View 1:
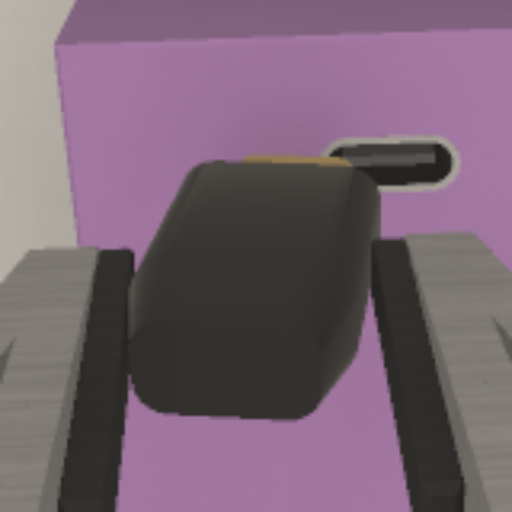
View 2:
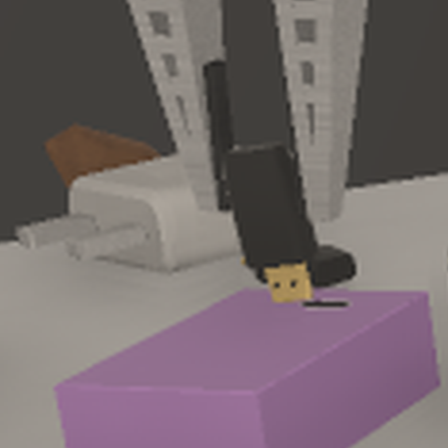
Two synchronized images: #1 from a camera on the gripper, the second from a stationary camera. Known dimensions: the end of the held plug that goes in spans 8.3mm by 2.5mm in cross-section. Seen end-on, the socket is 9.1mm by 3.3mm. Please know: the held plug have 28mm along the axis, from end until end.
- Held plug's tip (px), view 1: [296, 170]
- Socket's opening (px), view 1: [389, 164]
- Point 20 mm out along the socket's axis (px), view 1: [401, 295]
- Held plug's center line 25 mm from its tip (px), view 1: [235, 343]
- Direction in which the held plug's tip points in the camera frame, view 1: [0.11, -0.42, 0.90]
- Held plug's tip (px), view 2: [293, 300]
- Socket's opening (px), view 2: [325, 304]
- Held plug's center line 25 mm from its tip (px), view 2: [258, 164]
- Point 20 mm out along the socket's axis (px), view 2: [309, 195]
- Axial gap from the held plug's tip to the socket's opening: 1 mm
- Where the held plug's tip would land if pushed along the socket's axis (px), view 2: [294, 303]
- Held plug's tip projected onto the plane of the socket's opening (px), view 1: [297, 167]
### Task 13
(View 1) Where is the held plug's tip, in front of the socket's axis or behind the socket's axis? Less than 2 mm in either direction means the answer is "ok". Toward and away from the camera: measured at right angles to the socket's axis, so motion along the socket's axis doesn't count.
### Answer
ok
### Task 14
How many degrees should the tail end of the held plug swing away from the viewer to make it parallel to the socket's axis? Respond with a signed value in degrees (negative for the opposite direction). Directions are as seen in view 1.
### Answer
0
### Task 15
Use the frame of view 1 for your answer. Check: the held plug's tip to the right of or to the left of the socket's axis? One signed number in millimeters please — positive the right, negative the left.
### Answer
-7
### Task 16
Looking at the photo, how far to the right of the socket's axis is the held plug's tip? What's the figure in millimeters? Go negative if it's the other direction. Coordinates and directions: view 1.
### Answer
-7
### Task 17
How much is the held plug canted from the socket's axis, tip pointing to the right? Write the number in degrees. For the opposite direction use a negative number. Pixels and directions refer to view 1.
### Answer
7
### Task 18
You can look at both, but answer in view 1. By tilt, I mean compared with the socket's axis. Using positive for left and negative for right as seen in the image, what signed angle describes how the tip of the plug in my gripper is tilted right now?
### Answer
-7°
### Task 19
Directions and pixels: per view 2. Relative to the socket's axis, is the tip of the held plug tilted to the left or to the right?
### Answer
Right
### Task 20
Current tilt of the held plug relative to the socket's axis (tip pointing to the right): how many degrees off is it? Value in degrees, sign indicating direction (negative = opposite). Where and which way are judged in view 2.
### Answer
6
